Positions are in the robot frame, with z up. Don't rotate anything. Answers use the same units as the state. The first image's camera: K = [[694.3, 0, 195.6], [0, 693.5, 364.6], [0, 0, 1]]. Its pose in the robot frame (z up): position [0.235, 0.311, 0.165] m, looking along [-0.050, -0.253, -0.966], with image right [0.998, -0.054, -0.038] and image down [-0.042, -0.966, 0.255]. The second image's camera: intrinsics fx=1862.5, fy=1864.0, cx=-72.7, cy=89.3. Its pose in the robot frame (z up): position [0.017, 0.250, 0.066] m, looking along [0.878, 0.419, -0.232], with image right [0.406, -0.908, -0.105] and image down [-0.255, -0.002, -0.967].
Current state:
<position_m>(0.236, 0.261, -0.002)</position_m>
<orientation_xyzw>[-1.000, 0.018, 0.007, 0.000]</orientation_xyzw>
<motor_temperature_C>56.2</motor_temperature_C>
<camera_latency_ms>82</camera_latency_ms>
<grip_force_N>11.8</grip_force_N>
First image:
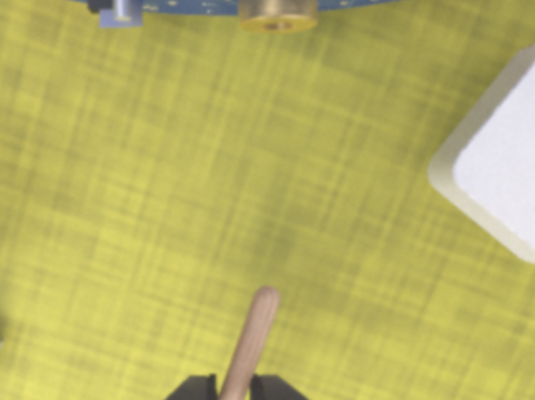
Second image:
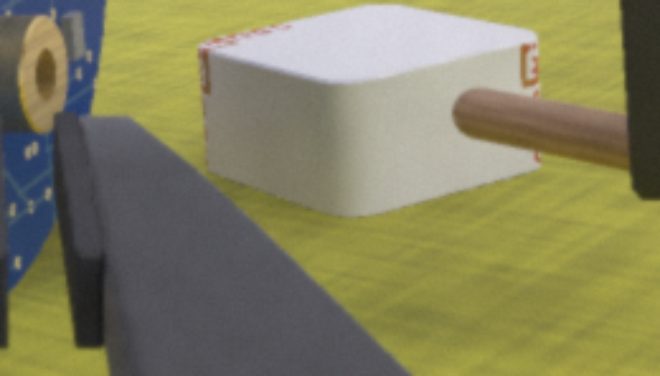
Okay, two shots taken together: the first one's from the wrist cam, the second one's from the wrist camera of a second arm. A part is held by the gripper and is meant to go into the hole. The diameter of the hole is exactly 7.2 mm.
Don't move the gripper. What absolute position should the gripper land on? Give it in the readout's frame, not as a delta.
(0.236, 0.261, -0.002)
